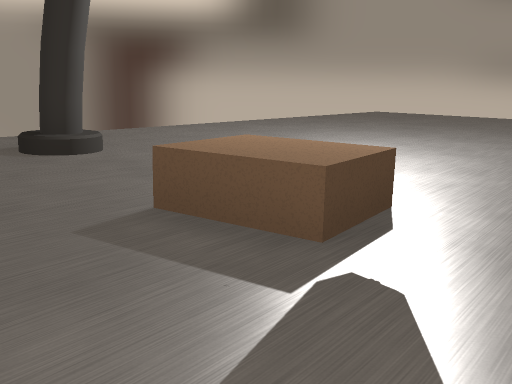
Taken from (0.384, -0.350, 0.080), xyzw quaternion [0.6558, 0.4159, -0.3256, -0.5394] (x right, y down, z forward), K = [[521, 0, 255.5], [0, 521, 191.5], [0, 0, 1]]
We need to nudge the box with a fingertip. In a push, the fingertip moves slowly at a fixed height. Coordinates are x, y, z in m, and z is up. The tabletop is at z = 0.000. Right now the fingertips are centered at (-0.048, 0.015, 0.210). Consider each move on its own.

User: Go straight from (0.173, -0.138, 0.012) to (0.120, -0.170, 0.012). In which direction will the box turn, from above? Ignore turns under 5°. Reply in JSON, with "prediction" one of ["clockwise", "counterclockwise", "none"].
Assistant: {"prediction": "none"}

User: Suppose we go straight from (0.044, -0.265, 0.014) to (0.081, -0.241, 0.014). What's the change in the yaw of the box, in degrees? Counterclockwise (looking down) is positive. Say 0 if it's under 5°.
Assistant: 16

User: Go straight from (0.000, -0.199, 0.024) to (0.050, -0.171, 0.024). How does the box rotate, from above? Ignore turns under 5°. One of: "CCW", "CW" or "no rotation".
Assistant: CW

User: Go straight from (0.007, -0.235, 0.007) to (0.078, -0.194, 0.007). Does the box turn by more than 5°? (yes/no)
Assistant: no

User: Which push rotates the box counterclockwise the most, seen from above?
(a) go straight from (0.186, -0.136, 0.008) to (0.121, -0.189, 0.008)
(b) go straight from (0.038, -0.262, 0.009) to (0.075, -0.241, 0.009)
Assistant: (b)

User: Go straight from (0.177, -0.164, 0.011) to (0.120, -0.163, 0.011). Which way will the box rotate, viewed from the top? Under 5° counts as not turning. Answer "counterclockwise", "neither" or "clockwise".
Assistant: counterclockwise

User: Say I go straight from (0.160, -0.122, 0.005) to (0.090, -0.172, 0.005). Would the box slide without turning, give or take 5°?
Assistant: No.
